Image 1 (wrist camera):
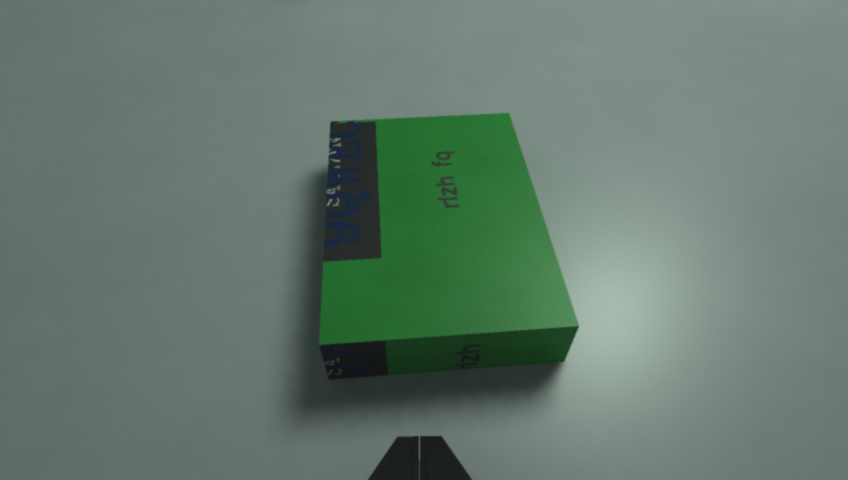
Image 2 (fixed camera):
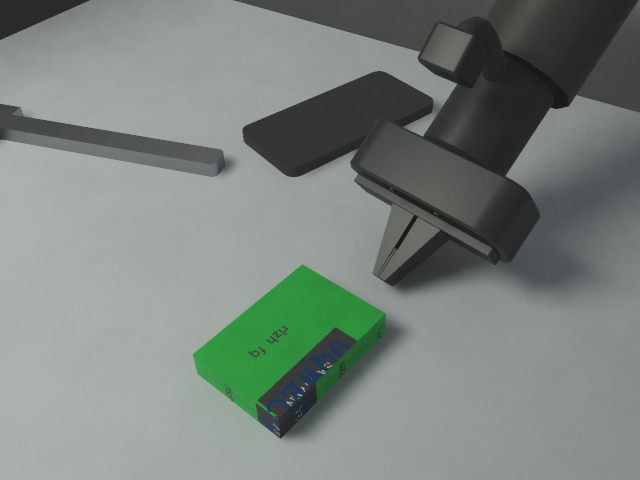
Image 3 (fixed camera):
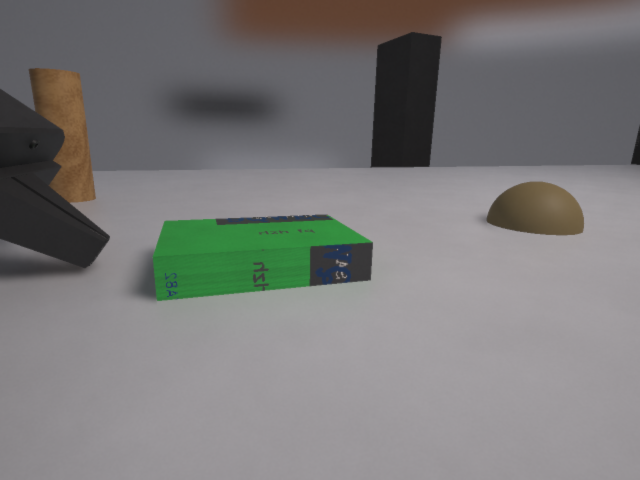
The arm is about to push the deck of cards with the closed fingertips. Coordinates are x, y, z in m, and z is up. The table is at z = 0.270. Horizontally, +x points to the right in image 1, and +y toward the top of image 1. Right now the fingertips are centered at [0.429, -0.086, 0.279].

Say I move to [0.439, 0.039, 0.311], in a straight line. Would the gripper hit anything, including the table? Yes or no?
Yes
